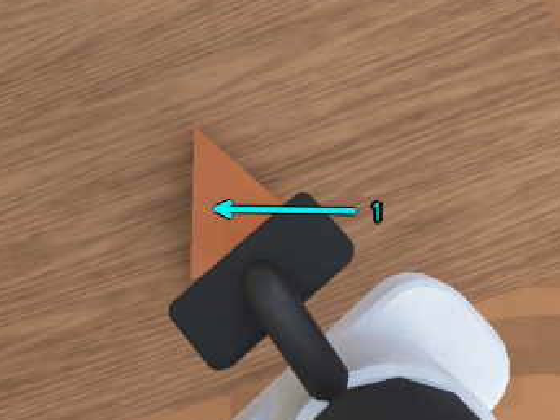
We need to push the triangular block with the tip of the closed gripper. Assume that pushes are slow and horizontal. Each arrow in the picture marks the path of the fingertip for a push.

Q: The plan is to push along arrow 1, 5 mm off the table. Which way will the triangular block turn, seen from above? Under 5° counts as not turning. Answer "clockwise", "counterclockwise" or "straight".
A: clockwise
